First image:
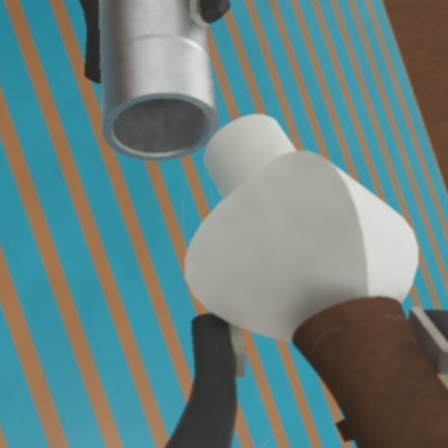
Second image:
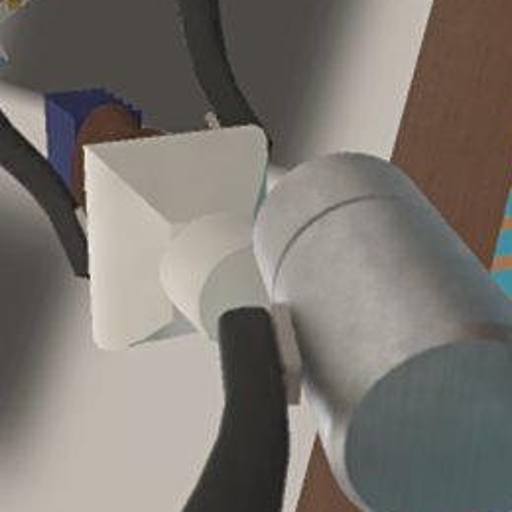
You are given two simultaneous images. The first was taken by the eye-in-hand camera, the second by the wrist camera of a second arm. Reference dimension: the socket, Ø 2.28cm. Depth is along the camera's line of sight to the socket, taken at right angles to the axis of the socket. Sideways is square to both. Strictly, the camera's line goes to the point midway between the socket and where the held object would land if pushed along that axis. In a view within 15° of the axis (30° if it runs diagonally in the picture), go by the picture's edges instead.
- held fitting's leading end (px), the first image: (240, 143)
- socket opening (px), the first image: (160, 129)
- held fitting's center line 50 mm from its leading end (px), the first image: (350, 326)
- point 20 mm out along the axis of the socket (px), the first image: (166, 202)
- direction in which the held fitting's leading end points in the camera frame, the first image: [-0.36, -0.76, 0.54]
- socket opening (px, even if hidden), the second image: (339, 233)
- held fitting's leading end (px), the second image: (250, 297)
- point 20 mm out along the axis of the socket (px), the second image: (311, 183)
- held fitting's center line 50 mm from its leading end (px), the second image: (147, 208)
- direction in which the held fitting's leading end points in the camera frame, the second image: [0.37, 0.23, -0.90]
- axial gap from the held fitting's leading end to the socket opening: 3.9 mm
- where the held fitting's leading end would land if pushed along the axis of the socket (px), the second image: (254, 310)
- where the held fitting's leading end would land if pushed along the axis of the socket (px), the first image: (237, 130)

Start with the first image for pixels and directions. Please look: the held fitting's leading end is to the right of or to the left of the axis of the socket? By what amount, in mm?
right, 18.5 mm

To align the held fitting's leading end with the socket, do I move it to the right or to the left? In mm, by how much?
left, 18.5 mm

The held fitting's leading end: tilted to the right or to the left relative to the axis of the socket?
left

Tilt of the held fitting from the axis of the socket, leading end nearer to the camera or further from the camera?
further

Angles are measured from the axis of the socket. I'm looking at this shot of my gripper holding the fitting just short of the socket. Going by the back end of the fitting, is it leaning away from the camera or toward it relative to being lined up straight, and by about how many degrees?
Toward the camera, 4°

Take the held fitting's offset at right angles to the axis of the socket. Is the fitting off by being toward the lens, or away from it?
Away from the lens, 4.5 mm.

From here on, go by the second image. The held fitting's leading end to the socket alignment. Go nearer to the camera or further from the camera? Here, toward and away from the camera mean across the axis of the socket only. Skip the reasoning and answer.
nearer

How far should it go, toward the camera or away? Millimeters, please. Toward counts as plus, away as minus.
+7.1 mm
